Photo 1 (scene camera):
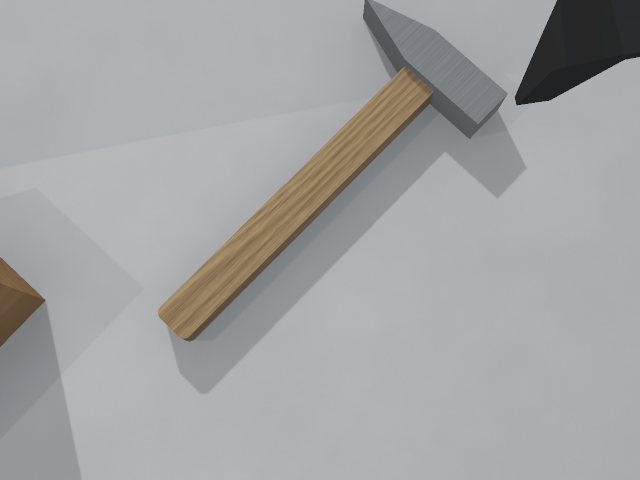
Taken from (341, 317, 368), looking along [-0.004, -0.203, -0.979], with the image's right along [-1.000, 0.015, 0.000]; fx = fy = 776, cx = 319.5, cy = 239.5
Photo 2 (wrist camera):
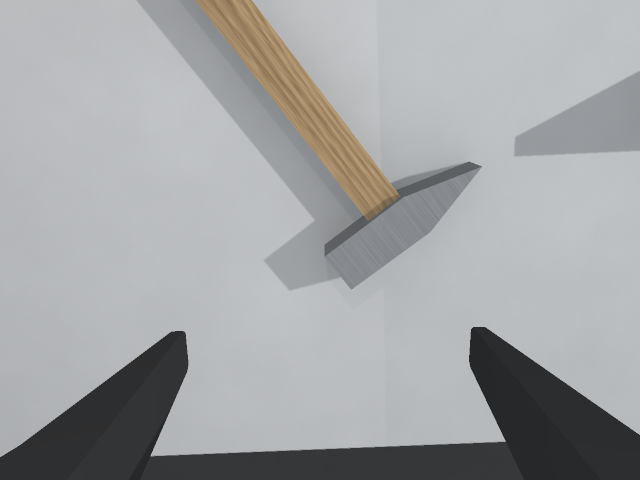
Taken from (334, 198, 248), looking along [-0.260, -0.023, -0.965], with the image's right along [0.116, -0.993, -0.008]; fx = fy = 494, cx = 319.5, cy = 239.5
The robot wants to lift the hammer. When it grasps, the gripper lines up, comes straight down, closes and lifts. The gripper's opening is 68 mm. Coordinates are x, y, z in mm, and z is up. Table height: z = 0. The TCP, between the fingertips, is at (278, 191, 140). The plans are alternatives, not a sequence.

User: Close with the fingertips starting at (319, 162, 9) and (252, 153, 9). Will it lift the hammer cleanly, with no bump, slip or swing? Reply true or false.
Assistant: true

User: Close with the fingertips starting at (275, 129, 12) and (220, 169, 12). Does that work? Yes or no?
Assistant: No

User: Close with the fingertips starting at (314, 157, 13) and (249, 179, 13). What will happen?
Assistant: It's held firmly, and lifts cleanly.

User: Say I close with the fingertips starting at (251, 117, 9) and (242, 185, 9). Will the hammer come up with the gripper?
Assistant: No.

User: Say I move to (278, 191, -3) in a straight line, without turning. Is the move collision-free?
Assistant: No

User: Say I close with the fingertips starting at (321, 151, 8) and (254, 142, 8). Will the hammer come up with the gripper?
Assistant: Yes

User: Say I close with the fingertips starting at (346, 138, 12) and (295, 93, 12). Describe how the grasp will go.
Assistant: The fingers miss it, and close on air.

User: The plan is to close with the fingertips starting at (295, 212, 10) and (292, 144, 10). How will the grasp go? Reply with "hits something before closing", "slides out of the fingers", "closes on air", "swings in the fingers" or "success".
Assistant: hits something before closing

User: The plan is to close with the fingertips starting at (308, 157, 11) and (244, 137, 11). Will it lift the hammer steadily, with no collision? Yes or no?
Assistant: Yes
